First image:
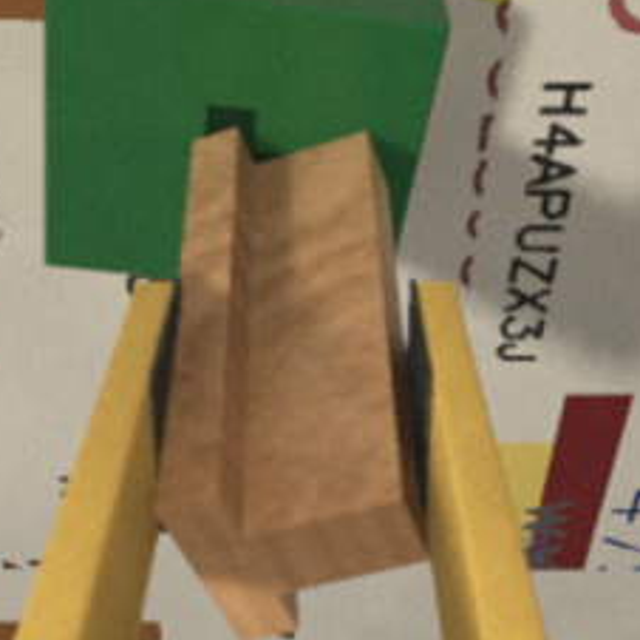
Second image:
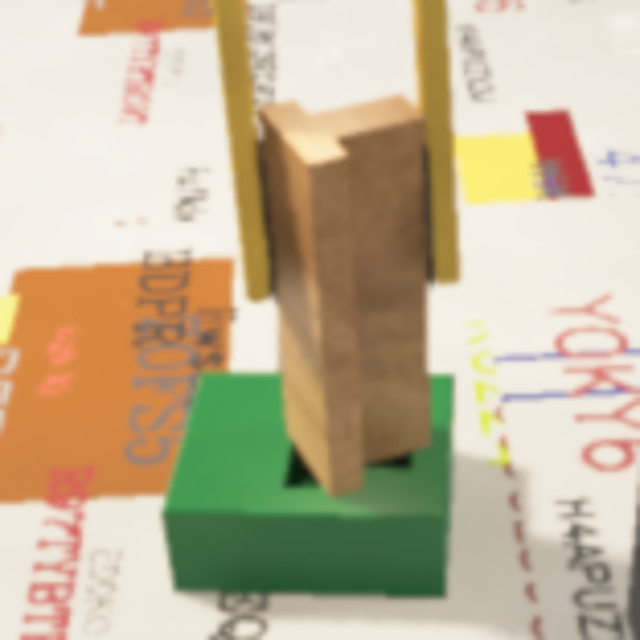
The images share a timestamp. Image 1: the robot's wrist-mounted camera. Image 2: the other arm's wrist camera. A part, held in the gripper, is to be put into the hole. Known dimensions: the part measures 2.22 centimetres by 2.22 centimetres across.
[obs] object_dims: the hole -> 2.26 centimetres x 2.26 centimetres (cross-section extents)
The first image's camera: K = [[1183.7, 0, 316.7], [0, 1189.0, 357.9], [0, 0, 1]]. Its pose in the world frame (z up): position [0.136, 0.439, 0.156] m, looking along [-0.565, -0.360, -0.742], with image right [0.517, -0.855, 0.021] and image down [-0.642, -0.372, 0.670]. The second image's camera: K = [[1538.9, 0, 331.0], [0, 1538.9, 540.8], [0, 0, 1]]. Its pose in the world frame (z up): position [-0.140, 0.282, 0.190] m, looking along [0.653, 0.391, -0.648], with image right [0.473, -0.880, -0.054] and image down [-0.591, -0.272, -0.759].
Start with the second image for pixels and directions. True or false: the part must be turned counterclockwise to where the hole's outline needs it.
False
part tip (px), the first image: (299, 183)
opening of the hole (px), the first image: (281, 186)
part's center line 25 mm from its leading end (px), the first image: (302, 299)
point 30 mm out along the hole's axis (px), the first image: (281, 328)
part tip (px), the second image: (364, 447)
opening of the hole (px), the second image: (351, 451)
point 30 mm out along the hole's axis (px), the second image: (343, 311)
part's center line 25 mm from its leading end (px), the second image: (359, 332)
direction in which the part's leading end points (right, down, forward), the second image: [0.05, 0.76, 0.65]
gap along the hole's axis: 0.2 mm
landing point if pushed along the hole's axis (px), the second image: (364, 448)
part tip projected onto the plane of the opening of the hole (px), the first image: (299, 182)

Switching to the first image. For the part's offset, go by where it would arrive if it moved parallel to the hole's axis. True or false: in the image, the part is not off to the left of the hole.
True

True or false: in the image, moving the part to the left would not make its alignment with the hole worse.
True
